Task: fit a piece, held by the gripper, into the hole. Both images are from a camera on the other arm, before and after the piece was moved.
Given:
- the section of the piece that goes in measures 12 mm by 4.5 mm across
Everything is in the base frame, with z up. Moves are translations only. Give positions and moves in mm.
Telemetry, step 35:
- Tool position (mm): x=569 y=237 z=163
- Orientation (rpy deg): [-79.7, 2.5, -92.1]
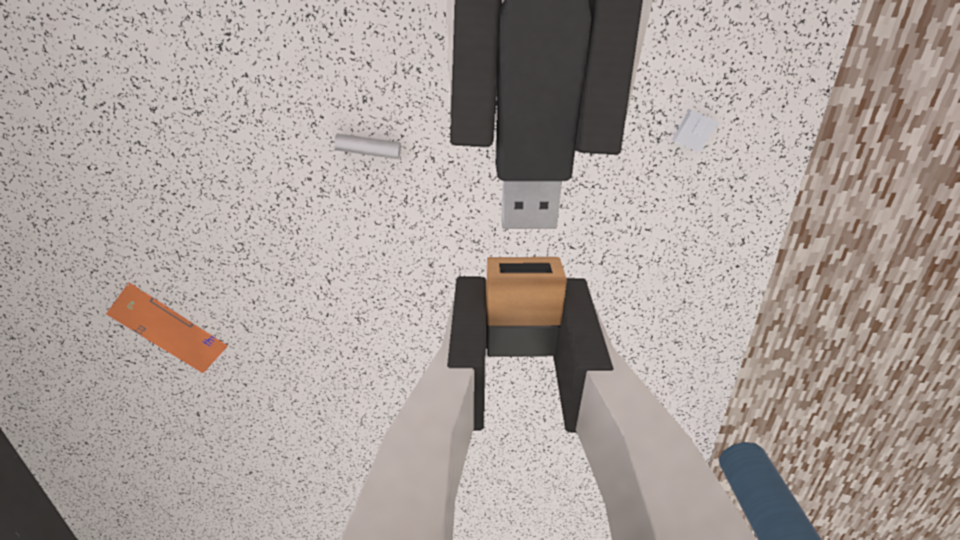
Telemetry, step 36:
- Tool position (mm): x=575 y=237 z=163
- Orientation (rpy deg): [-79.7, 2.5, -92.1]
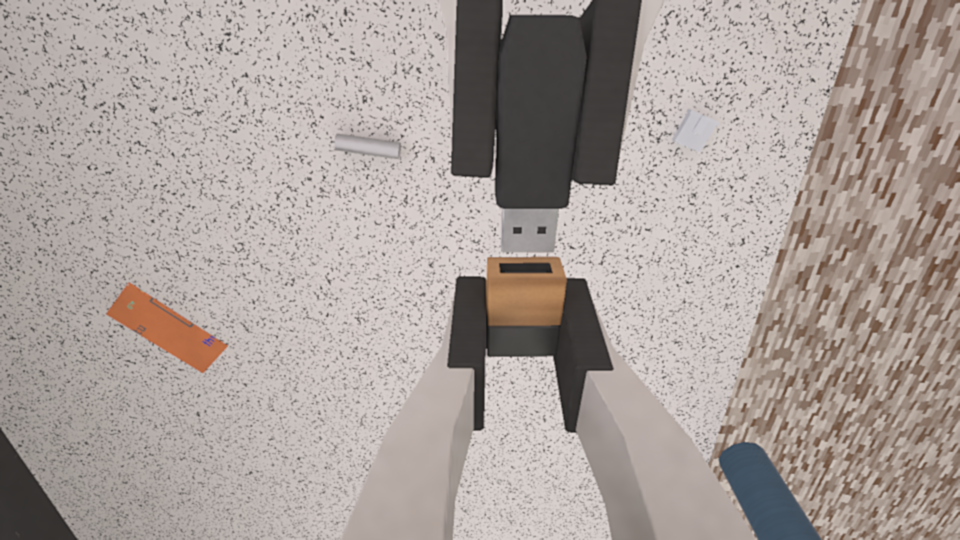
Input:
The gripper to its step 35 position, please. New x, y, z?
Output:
x=569 y=237 z=163

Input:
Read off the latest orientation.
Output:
[-79.7, 2.5, -92.1]
